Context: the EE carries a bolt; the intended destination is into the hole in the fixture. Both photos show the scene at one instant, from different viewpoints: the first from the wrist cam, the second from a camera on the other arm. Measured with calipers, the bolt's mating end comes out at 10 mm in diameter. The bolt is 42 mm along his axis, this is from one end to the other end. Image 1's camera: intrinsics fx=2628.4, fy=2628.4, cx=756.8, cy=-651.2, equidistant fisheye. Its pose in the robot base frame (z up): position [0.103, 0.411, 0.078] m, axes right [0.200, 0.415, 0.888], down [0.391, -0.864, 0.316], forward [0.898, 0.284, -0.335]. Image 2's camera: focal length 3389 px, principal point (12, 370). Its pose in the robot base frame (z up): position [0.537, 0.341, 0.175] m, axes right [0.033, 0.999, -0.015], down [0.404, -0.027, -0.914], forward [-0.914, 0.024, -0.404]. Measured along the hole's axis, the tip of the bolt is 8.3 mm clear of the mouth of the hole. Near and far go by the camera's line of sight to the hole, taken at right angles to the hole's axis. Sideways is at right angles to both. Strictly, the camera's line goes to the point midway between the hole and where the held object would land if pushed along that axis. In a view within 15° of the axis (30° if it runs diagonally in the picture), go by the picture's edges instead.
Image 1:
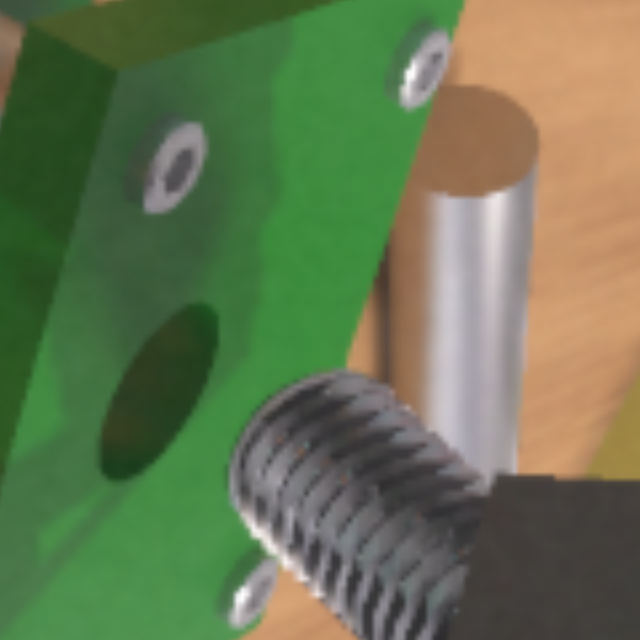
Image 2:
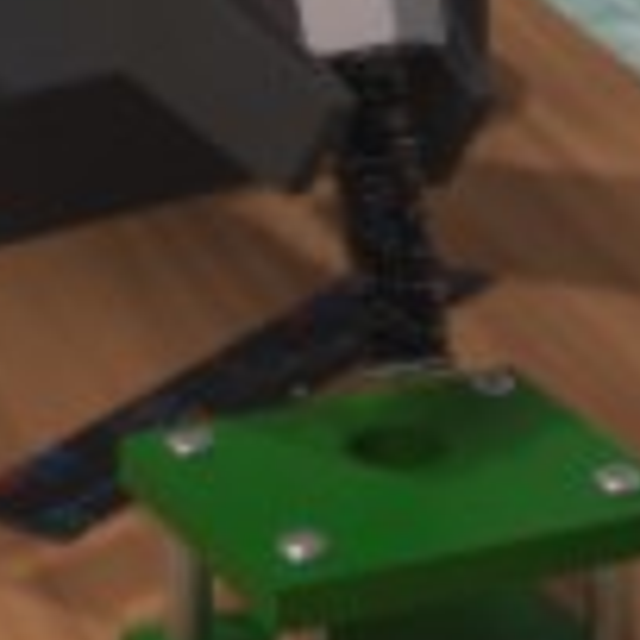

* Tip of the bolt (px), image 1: (309, 449)
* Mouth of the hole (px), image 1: (159, 392)
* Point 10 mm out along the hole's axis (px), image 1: (327, 486)
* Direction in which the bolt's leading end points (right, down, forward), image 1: [-0.63, -0.20, 0.75]
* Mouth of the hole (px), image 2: (396, 447)
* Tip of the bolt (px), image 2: (411, 372)
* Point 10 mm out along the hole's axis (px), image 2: (399, 357)
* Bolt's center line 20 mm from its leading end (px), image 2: (378, 178)
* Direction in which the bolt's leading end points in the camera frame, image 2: [0.16, 0.99, -0.07]
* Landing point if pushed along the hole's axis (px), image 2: (408, 447)
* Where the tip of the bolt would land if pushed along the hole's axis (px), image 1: (170, 372)
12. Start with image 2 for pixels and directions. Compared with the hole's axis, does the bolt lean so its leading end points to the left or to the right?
Right
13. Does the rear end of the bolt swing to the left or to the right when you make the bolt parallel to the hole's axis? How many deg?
Right, 11°
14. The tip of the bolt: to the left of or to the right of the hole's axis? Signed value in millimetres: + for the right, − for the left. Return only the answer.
+1.2
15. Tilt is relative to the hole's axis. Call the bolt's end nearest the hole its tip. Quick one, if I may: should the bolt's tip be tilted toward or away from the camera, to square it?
Away
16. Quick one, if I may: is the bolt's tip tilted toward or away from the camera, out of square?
Toward
